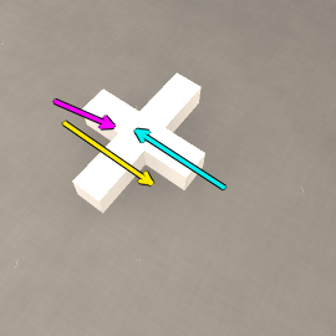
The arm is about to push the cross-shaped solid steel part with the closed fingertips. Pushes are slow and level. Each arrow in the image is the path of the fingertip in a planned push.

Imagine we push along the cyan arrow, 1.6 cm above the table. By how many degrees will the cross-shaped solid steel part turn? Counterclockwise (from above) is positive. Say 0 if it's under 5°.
0

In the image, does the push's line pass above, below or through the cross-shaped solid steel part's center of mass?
Through it

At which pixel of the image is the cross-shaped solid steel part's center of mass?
[142, 138]

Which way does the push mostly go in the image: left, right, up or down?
left
